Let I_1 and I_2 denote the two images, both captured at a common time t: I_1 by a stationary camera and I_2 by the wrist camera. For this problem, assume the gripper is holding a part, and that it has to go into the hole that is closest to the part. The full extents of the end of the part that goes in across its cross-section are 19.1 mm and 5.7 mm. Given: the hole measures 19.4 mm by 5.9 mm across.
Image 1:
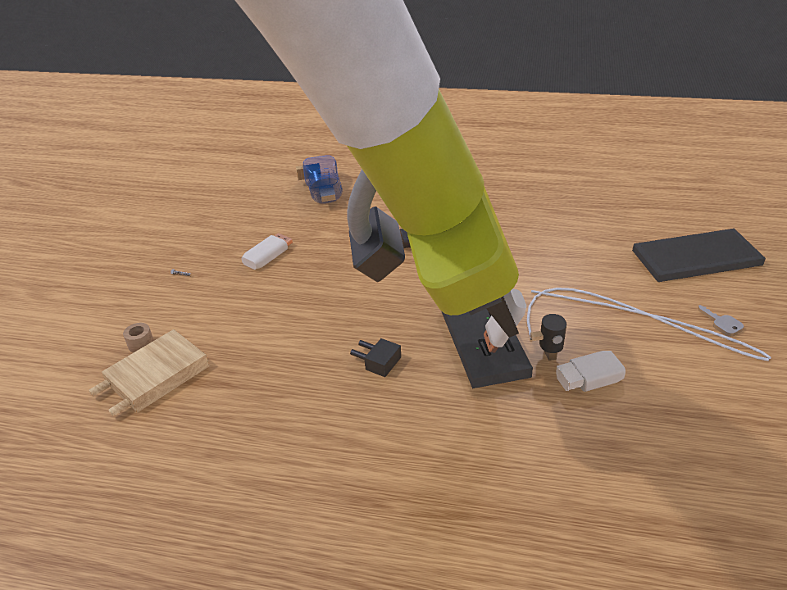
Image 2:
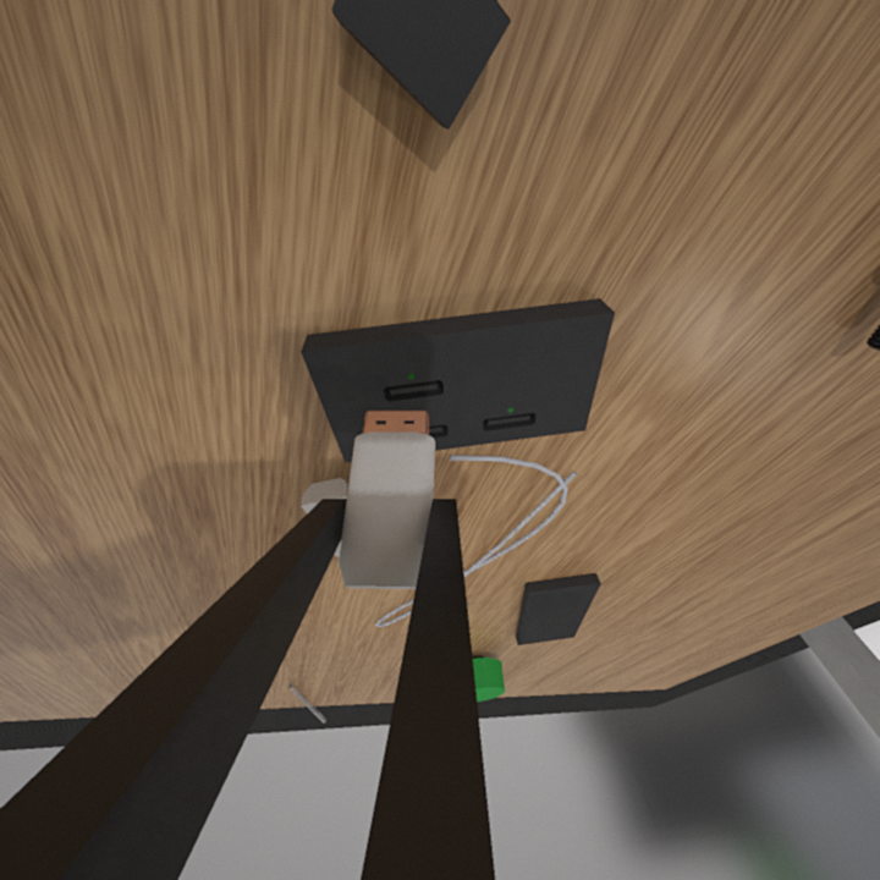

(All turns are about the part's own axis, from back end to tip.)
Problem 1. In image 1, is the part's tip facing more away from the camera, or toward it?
Away
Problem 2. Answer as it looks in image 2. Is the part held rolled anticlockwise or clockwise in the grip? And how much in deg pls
0 deg
